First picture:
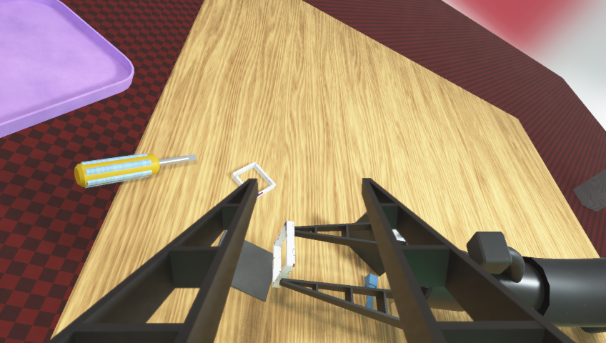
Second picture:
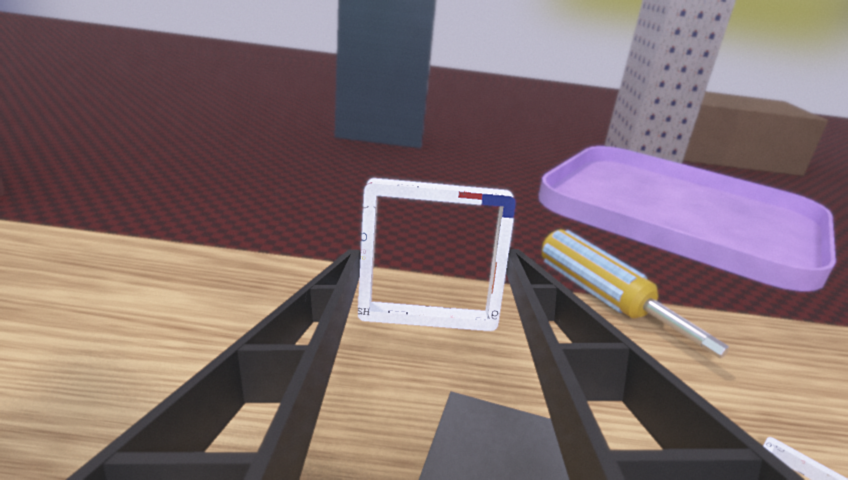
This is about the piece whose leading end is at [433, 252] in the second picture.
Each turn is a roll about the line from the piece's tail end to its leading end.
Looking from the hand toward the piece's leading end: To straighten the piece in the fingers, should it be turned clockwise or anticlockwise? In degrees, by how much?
Anticlockwise, 5°
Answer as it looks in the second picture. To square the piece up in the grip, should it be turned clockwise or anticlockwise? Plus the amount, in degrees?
Anticlockwise, 5°
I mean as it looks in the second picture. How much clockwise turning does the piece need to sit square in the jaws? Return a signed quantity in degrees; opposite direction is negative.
-5
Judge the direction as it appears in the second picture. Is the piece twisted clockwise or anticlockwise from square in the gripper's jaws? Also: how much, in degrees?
Clockwise, 5°
